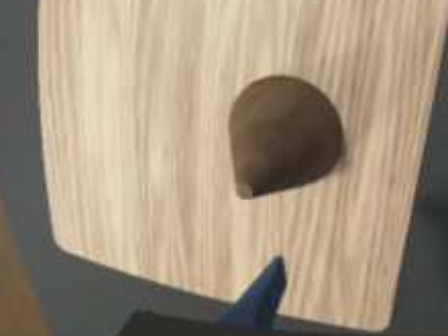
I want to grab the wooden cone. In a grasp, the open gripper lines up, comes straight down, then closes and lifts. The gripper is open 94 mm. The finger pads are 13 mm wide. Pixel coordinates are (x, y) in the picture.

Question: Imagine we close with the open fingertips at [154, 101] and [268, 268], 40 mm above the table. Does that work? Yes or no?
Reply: No
